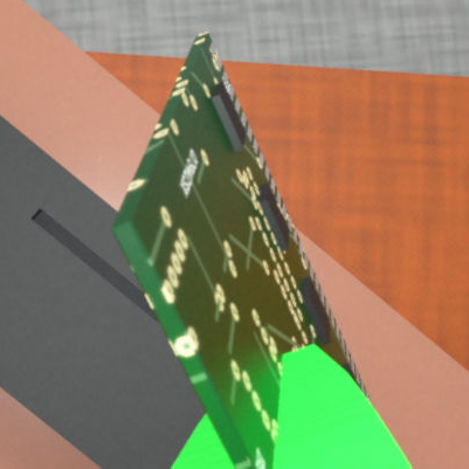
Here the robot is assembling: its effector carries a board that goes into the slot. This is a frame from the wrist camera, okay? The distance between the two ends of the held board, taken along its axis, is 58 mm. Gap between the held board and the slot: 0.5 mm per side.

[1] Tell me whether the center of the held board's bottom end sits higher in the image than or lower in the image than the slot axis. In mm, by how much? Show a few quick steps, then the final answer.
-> Leading end at (297, 247), slot at (169, 322)
Gap along the axis ≈ 57.6 mm
Pushed straight in, it lands at (242, 258)
Its miss has a component of 64.3 px up in the image
Scale that way ≈ 5.16 px/mm
Offset = 64.3 / 5.16 = 12.5 mm
So: higher, 12.5 mm

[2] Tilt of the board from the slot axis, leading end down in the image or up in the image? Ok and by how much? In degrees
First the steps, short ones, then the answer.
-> Leading end at (297, 247)
20 mm back along its center line: (297, 323)
If it were straight, that would be at (329, 241)
The difference has a component of 81.8 px down in the image
At about 8.53 px/mm, that's 81.8 / 8.53 = 9.6 mm
Its rear end leans asin(9.6 / 20) = 29° that way, so its leading end points up in the image
So: up, 29°

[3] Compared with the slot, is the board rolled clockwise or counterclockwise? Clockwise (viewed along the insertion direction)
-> clockwise

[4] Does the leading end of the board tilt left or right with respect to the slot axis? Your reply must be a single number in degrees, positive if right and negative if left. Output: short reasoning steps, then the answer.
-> Leading end at (297, 247)
20 mm back along its center line: (297, 323)
If it were straight, that would be at (329, 241)
The difference has a component of 27.9 px left
At about 8.26 px/mm, that's 27.9 / 8.26 = 3.4 mm
Its rear end leans asin(3.4 / 20) = 10° that way, so its leading end points right
So: 10
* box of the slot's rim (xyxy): [31, 209, 303, 434]
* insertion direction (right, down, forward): [-0.19, 0.15, 0.97]
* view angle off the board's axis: 26°
